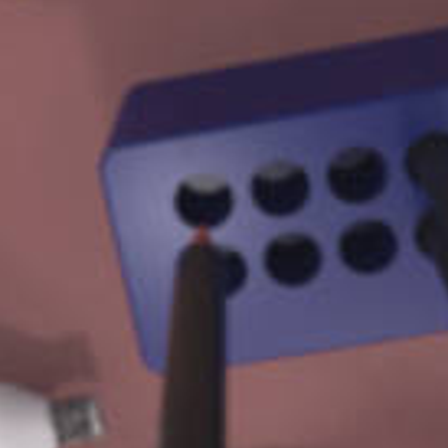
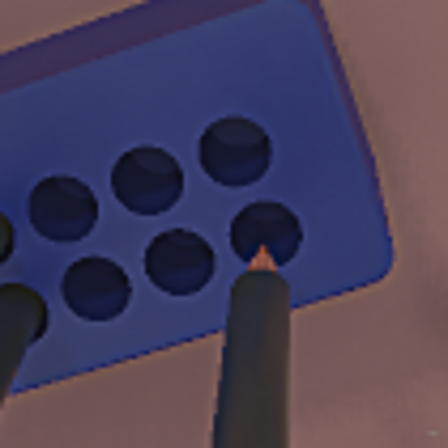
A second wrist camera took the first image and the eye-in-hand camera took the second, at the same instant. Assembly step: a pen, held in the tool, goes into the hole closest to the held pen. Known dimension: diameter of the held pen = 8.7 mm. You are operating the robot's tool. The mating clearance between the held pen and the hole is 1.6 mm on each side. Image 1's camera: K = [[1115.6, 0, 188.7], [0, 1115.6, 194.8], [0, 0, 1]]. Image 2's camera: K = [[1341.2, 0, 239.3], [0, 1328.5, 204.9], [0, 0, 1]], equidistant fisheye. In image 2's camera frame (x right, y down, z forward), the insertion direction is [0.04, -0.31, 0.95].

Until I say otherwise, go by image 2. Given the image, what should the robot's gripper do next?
Move the pen 1.2 mm to the far side. Then push it straight in.
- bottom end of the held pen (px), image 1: [202, 225]
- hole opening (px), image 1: [204, 201]
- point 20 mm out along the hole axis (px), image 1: [201, 238]
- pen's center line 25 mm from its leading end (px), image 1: [200, 278]
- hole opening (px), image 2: [265, 235]
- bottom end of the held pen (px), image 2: [263, 249]
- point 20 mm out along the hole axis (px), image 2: [263, 279]
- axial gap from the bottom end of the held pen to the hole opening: 10.2 mm
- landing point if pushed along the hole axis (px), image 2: [264, 228]
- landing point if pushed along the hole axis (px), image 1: [203, 207]
